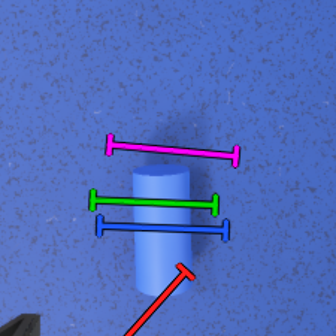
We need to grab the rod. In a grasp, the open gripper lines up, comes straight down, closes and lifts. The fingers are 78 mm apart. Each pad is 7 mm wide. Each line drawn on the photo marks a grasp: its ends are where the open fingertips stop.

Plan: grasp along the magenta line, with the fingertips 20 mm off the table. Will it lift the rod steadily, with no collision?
No.
